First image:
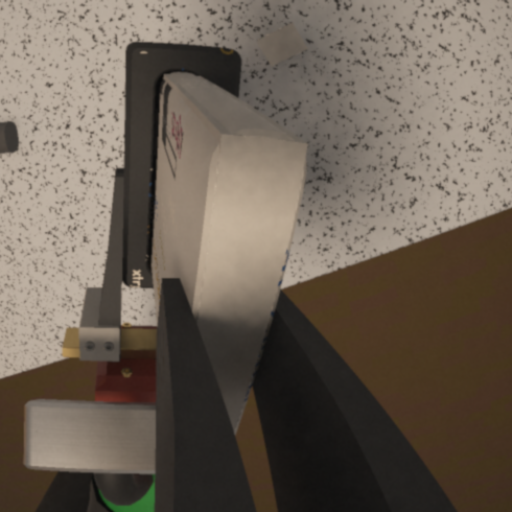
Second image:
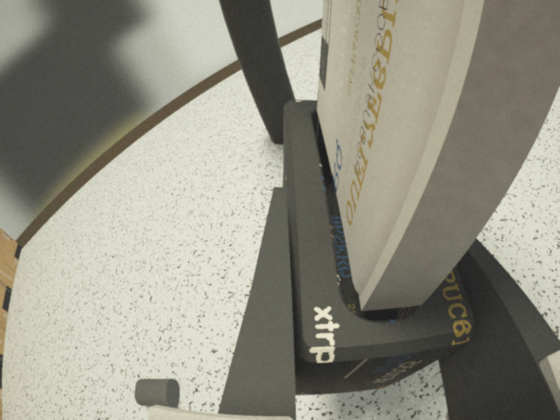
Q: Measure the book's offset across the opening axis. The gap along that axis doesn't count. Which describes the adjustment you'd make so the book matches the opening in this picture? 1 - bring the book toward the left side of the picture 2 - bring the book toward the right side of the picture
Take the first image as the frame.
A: 1
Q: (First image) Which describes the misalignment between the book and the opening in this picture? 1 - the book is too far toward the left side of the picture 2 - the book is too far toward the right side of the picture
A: 2
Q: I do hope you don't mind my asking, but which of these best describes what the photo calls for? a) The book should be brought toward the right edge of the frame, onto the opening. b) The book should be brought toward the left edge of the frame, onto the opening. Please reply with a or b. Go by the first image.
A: b
